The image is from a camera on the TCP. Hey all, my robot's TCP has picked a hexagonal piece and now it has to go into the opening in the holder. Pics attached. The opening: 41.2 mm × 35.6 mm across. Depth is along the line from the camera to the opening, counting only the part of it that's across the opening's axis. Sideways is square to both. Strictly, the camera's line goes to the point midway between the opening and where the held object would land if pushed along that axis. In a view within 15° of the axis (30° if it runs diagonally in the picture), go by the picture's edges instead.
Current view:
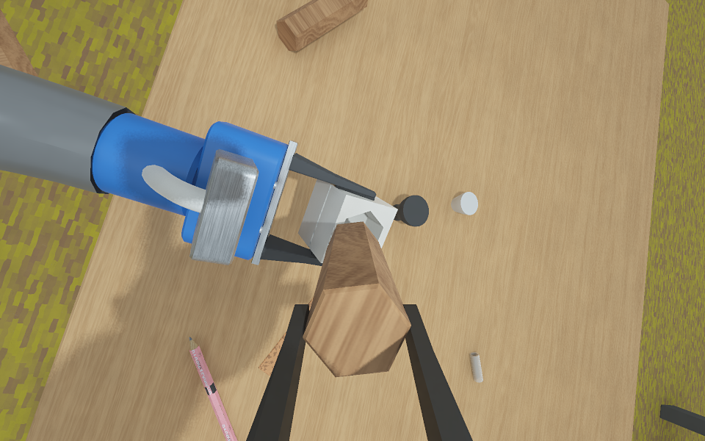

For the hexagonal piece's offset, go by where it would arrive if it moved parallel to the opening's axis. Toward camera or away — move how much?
11 mm away from the camera.
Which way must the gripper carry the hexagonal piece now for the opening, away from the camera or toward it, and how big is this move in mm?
Away from the camera, 11 mm.
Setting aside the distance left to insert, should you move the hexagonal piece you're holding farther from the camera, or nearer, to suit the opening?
Farther
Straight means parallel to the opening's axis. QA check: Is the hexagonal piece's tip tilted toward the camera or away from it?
The tip is tilted 28° away from the camera.
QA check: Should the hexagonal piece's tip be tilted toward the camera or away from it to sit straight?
The tip should be tilted 28° toward the camera.
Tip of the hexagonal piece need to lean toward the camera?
Yes
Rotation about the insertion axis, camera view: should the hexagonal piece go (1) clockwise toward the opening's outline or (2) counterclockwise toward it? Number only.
2
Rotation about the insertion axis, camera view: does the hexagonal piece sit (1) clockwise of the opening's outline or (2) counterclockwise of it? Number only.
1
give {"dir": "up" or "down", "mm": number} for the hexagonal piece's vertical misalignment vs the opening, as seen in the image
{"dir": "down", "mm": 9}
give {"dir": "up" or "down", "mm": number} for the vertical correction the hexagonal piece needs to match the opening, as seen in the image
{"dir": "up", "mm": 9}
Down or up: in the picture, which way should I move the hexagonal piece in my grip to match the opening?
up
